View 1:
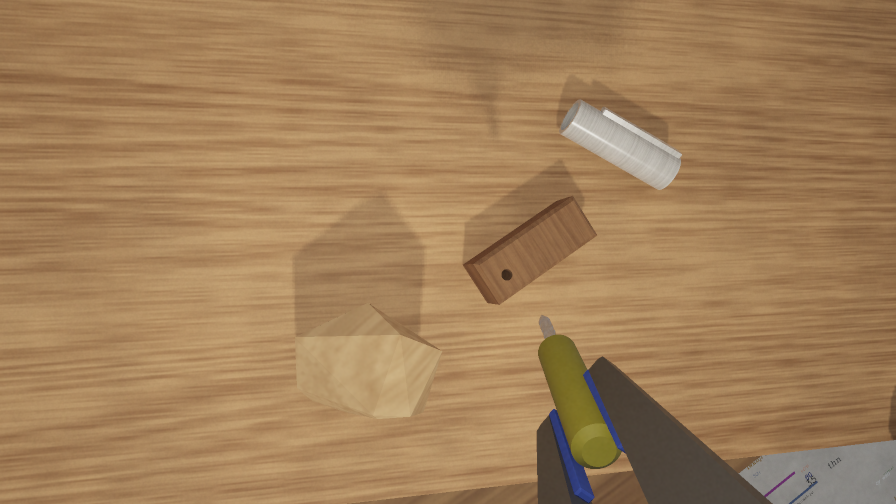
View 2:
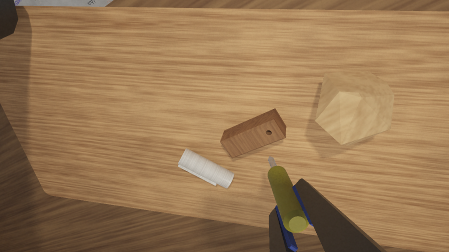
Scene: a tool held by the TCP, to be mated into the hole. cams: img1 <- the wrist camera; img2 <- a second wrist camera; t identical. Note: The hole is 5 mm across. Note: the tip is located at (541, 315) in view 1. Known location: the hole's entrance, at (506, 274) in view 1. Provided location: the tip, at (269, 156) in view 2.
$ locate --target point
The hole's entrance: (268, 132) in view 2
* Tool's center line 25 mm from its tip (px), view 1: (554, 345)
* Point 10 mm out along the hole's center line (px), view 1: (514, 274)
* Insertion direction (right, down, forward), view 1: [-0.22, 0.04, 0.98]
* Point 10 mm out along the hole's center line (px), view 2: (267, 139)
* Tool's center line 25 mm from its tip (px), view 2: (275, 171)
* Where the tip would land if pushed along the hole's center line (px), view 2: (274, 119)
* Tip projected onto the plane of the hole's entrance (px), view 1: (498, 308)
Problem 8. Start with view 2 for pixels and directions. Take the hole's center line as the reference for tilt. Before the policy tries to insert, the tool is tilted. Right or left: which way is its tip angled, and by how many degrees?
Left, 11 degrees
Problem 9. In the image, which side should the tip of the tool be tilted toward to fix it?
Right
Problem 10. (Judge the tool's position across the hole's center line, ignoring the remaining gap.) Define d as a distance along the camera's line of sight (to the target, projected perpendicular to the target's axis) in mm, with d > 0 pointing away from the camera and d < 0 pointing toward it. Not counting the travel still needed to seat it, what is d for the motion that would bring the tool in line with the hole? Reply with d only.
15
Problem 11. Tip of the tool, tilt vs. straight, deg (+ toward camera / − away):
-19°
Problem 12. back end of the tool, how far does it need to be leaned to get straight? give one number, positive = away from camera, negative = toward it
+19°
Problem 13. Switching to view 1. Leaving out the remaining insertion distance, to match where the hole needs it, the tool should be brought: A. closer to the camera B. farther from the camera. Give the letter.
B
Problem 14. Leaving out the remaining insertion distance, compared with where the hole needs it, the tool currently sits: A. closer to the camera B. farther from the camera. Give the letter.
A
